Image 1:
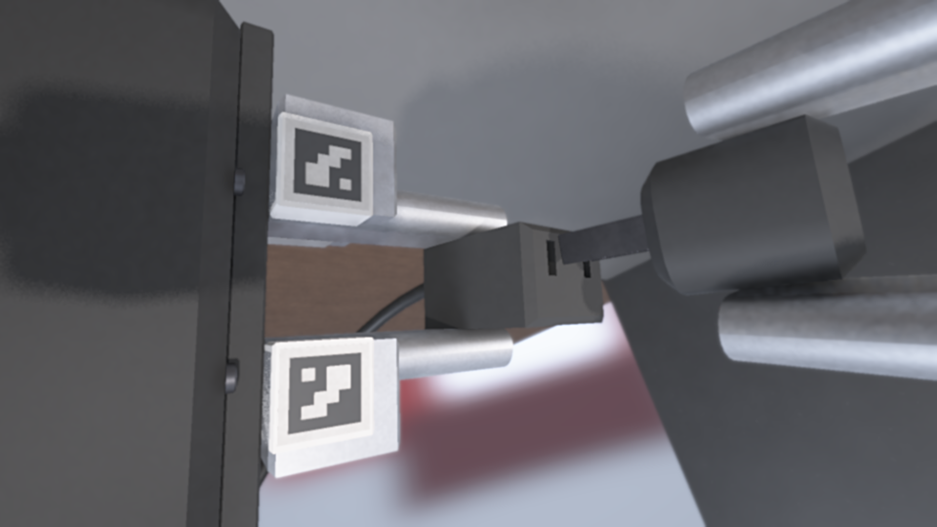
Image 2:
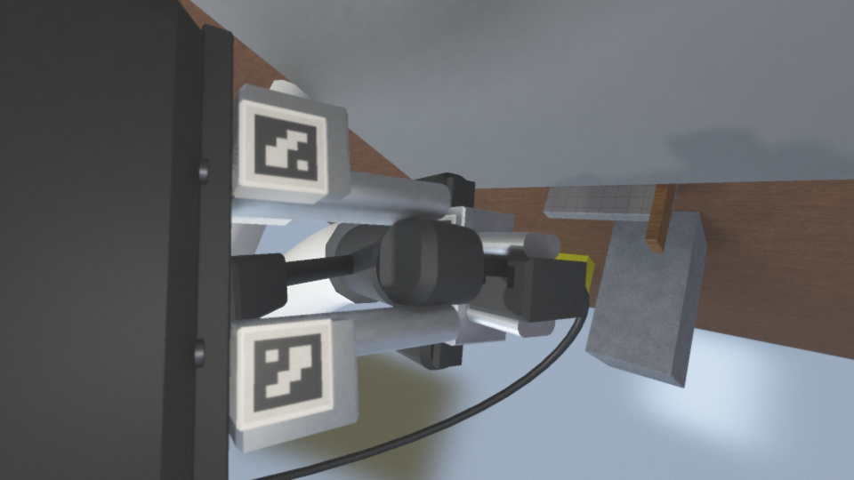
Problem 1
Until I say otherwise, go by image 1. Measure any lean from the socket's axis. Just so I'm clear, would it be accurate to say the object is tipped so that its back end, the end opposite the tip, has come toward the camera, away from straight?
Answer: No
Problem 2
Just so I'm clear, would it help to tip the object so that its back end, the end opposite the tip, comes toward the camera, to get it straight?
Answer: Yes
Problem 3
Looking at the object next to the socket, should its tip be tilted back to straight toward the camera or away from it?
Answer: Its tip should be tilted back away from the camera.
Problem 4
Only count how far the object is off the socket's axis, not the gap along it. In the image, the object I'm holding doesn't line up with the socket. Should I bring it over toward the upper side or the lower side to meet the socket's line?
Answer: lower
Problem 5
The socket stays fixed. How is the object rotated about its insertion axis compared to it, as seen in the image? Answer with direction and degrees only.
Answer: counterclockwise 8 degrees
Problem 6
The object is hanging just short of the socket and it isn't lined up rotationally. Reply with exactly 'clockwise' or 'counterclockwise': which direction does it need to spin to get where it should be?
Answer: clockwise
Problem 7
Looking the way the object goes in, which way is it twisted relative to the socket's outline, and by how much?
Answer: Counterclockwise, 8°
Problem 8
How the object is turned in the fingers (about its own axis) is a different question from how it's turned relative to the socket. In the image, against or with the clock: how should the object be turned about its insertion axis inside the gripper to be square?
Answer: against the clock
